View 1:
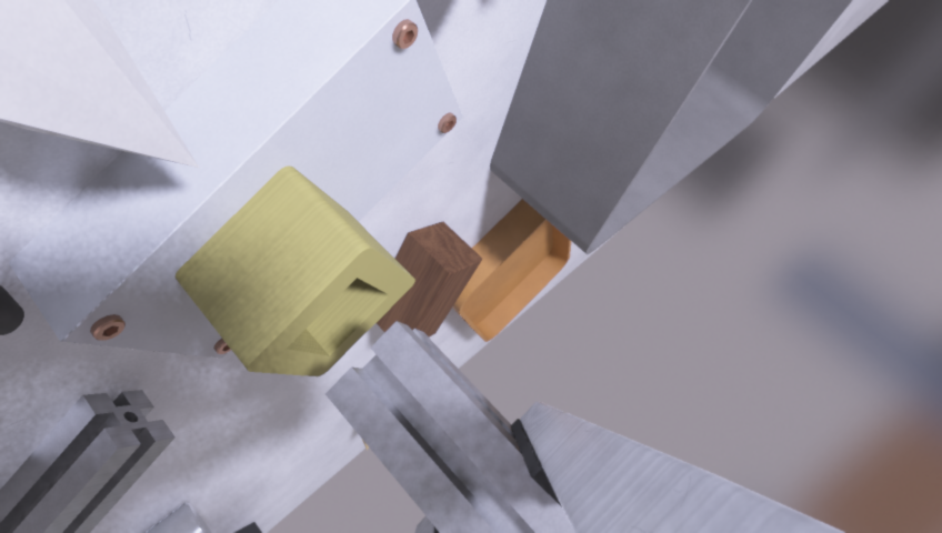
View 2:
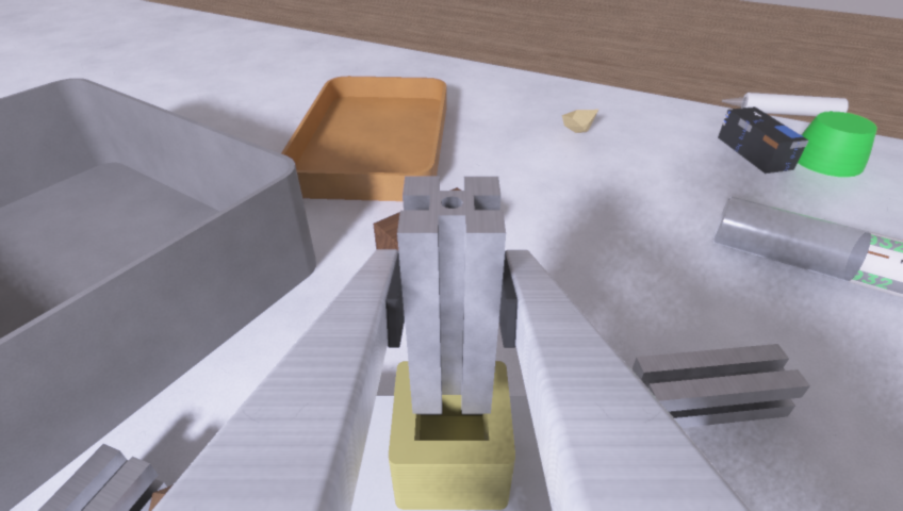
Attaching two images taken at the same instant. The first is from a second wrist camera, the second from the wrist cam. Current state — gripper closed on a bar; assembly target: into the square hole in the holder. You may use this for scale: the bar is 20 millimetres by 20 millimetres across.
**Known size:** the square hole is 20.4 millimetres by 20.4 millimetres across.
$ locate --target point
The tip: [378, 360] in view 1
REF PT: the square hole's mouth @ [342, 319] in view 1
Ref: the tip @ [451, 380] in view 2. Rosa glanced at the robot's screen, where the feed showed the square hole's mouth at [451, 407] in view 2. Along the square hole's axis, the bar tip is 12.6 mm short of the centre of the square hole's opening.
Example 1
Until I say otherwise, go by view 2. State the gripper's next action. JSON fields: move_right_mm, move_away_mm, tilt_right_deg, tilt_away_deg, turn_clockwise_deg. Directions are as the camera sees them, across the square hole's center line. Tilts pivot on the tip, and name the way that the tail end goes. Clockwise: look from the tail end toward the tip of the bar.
{"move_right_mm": 0.0, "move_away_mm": 0.0, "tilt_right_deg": 0, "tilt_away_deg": 0, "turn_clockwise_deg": 0}
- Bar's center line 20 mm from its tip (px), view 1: [441, 430]
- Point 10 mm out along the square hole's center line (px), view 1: [370, 351]
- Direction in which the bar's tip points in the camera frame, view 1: [-0.69, -0.66, 0.29]
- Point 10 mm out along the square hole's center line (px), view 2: [451, 386]
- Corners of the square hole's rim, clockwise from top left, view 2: [417, 378], [485, 378], [489, 440], [414, 440]
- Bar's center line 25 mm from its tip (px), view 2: [451, 317]
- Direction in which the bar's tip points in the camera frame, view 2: [0.00, 0.77, 0.64]
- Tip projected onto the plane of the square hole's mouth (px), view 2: [451, 407]
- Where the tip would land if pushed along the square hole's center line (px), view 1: [342, 319]
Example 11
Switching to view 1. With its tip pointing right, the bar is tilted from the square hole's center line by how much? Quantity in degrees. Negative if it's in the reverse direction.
0
